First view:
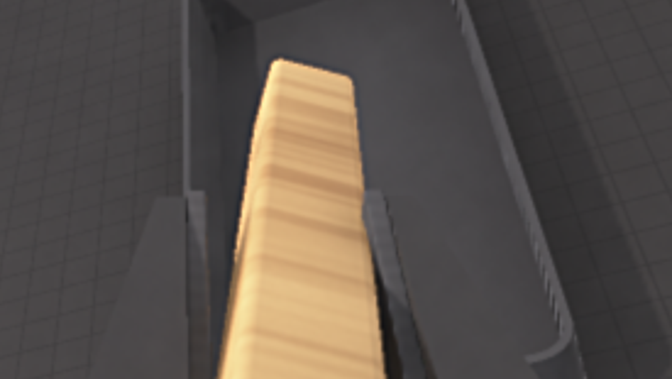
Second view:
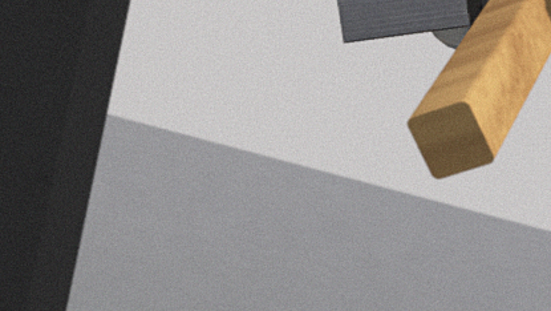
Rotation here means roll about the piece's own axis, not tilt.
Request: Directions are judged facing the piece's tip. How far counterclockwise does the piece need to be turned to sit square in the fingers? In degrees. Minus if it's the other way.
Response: -14
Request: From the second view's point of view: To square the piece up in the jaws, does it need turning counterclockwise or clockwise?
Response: clockwise
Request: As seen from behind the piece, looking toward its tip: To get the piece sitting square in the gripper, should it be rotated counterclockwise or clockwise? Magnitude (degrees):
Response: counterclockwise, 14°
